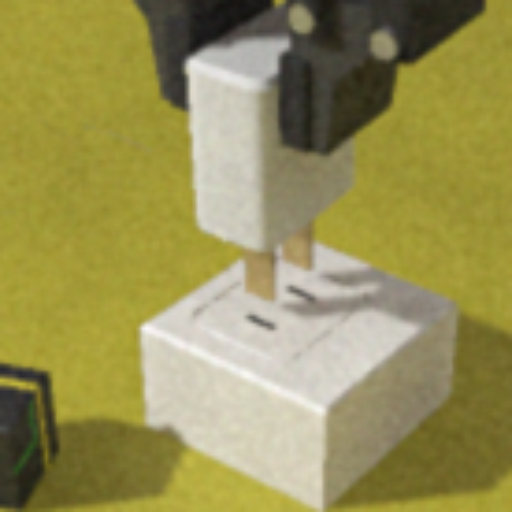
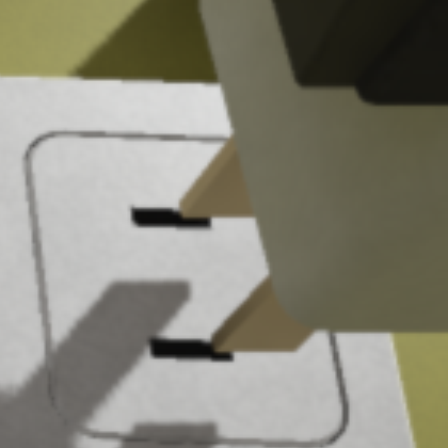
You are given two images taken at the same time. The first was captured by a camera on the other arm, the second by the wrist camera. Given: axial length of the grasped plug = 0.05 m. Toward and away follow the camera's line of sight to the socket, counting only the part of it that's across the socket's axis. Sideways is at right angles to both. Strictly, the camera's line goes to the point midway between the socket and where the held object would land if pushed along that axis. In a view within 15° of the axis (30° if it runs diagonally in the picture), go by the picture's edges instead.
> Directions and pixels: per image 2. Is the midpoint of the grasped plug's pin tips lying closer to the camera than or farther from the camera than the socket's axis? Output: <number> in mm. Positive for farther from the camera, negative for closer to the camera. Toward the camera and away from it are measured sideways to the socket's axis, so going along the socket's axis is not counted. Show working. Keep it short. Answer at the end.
Image 2: tip at (232, 277), socket at (181, 282)
Image 1: tip at (280, 281), socket at (281, 307)
Let g be the gap along the axis, d the offset away from image 2's camera, and s the offset to the right in image 2
s ≈ 2.8 mm
In image 2 it looks 2.6 mm out along the axis: 0.63 g + 0.78 d - 0.01 s = 2.6
In image 1 it looks 5.1 mm out along the axis: 0.82 g - 0.11 d + 0.56 s = 5.1
Solving: g = 4.3 mm, d = -0.1 mm
Final answer: -0.1

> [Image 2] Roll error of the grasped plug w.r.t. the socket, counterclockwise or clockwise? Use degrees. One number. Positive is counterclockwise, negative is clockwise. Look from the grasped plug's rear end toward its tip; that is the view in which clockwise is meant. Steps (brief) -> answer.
Across its tip, its midline runs from (194, 277) to (271, 277)
Matched to the socket, that would run from (193, 275) to (272, 279)
So it's rolled about 3° counterclockwise
Final answer: 3
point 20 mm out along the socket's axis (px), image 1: (282, 218)
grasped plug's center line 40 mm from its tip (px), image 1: (275, 91)
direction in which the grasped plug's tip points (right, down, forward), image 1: [-0.07, 0.74, 0.67]
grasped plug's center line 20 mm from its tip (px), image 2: (373, 122)
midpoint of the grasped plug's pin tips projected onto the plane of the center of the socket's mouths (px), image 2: (208, 304)
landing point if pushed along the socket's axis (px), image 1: (279, 299)

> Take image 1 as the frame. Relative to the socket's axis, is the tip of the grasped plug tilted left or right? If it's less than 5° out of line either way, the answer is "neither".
neither
